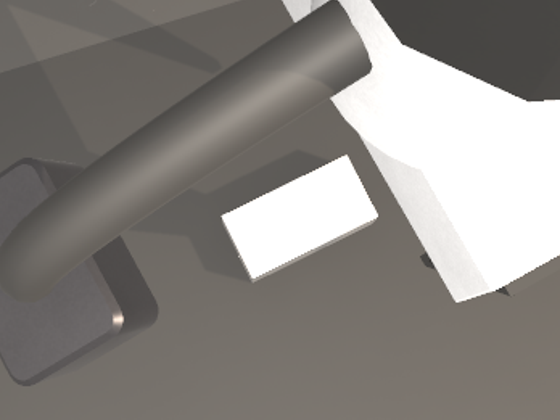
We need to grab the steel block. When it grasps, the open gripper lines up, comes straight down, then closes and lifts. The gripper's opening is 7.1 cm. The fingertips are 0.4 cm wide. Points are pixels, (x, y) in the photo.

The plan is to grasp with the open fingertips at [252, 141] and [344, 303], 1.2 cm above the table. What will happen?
It's held firmly, and lifts cleanly.
